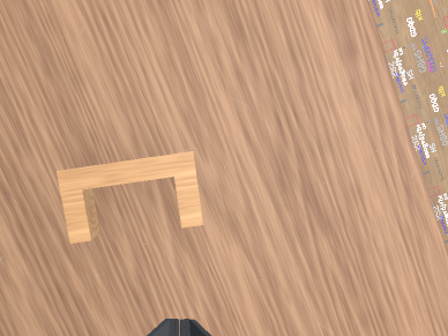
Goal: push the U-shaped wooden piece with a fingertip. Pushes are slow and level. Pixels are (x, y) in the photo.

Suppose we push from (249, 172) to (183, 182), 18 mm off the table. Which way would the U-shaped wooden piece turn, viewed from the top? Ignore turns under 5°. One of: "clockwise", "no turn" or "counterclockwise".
no turn
